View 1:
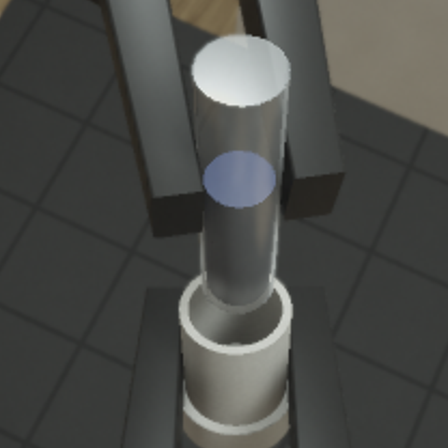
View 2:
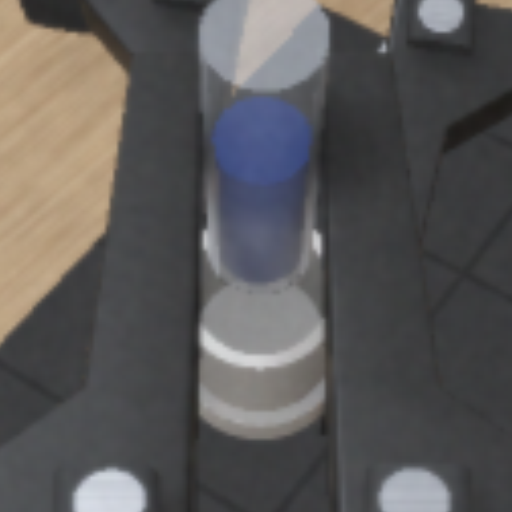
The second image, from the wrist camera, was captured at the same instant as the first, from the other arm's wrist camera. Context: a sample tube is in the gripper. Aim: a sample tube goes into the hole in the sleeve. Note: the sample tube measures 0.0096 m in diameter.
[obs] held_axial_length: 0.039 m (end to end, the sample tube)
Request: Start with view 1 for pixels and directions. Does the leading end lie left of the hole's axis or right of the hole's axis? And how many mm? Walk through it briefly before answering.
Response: Leading end at (237, 285), hole at (235, 308)
Gap along the axis ≈ 6.8 mm
Pushed straight in, it lands at (237, 316)
Its miss has a component of 2.2 px right
Scale that way ≈ 7.19 px/mm
Offset = 2.2 / 7.19 = 0.3 mm
=> right, 0.3 mm
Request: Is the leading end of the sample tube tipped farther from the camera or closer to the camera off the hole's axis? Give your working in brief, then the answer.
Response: Leading end at (237, 285)
30 mm back along its center line: (240, 133)
If it were straight, that would be at (237, 110)
The difference has a component of 21.1 px closer to the camera
At about 6.26 px/mm, that's 21.1 / 6.26 = 3.4 mm
Its tail end leans asin(3.4 / 30) = 7° that way, so its leading end points farther from the camera
=> farther
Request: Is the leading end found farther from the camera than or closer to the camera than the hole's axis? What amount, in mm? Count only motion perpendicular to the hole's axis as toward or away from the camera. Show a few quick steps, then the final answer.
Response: View 1: leading end at (237, 285), hole at (235, 308)
View 2: leading end at (259, 251), hole at (260, 288)
Let g be the gap along the axis, d the offset away from view 1's camera, and s the offset to the right in view 1
s ≈ 0.3 mm
In view 1 it looks 3.0 mm out along the axis: 0.62 g + 0.79 d = 3.0
In view 2 it looks 3.4 mm out along the axis: 0.29 g - 0.94 d + 0.18 s = 3.4
Solving: g = 6.7 mm, d = -1.5 mm
=> closer, 1.5 mm
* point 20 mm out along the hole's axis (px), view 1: (235, 208)
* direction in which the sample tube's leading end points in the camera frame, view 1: [0.00, 0.51, 0.86]
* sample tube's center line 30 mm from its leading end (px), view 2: (263, 94)
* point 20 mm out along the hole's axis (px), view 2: (259, 222)
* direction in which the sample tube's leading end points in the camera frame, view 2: [-0.03, 0.45, 0.89]
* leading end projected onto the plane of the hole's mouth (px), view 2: (259, 273)
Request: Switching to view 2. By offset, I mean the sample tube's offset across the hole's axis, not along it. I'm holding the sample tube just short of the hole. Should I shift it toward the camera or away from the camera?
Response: I should shift it toward the camera.
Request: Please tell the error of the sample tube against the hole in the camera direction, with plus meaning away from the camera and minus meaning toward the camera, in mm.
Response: +1.6 mm
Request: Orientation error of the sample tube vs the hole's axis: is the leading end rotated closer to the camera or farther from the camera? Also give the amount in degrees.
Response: closer, 6°
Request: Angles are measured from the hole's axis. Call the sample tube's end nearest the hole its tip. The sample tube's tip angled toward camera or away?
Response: toward
